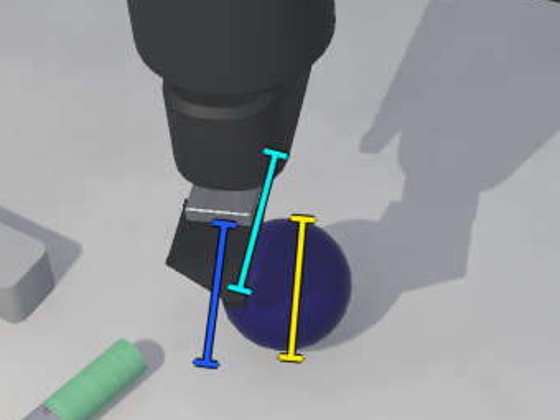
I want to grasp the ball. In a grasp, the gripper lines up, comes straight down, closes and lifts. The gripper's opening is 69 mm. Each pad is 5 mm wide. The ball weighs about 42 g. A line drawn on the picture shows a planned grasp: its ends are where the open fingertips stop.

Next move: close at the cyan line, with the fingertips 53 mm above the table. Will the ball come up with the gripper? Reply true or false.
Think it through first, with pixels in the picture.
Open fingertips: (239, 289) and (275, 153)
Way in: clear.
Between the pads: nothing. They close 3 mm short of it.
Answer: false
